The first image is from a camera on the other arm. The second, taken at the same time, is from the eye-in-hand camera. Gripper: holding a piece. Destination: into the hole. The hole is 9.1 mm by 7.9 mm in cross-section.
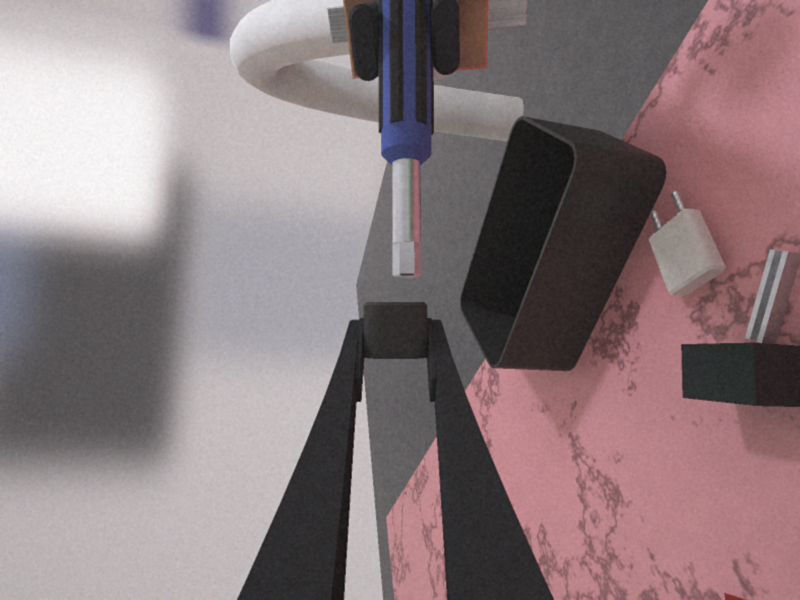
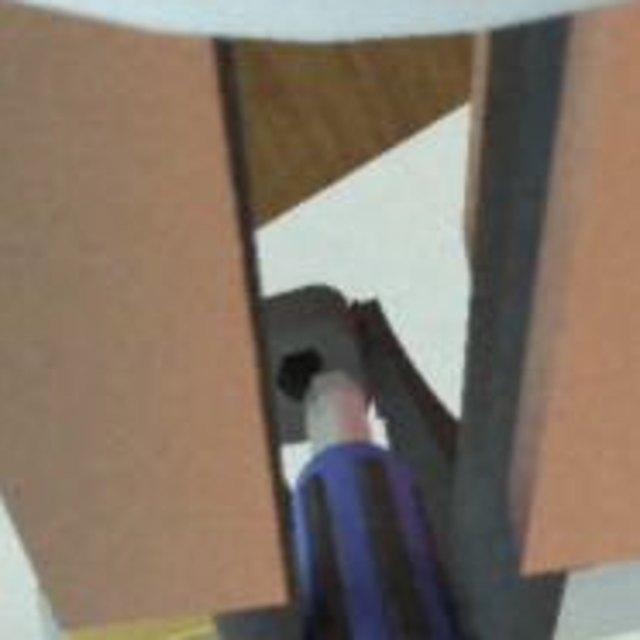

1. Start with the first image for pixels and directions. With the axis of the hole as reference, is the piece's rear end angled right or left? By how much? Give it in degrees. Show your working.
Leading end at (407, 276)
50 mm back along its center line: (406, 116)
If it were straight, that would be at (406, 112)
The difference has a component of 0.7 px left
At about 3.26 px/mm, that's 0.7 / 3.26 = 0.2 mm
Its rear end leans asin(0.2 / 50) = 0° that way
Final answer: 0 deg

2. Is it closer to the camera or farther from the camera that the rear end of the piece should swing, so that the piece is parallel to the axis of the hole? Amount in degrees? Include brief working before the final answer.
Leading end at (407, 276)
50 mm back along its center line: (406, 116)
If it were straight, that would be at (406, 112)
The difference has a component of 4.0 px farther from the camera
At about 1.33 px/mm, that's 4.0 / 1.33 = 3.0 mm
Its rear end leans asin(3.0 / 50) = 3° that way, so its leading end points closer to the camera
Final answer: 3 deg closer

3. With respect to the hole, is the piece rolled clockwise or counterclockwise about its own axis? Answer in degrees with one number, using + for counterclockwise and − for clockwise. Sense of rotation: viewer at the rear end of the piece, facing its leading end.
-1

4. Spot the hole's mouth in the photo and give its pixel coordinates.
(395, 302)

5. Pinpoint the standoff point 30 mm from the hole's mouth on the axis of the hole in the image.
(395, 203)

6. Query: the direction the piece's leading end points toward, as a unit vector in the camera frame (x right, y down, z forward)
[0.00, 1.00, -0.08]

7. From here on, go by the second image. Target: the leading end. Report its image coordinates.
(332, 395)

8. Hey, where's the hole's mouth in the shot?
(304, 376)

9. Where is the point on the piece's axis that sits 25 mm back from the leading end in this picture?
(345, 459)

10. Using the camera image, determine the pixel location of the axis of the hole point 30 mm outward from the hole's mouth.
(320, 461)

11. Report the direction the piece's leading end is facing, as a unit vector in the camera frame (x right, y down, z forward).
[-0.02, -0.52, 0.85]

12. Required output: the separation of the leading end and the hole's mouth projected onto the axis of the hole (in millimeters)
7.7

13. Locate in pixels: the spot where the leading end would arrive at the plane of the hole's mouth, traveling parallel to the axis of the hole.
(327, 375)

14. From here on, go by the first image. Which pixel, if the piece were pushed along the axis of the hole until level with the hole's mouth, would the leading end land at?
(407, 302)
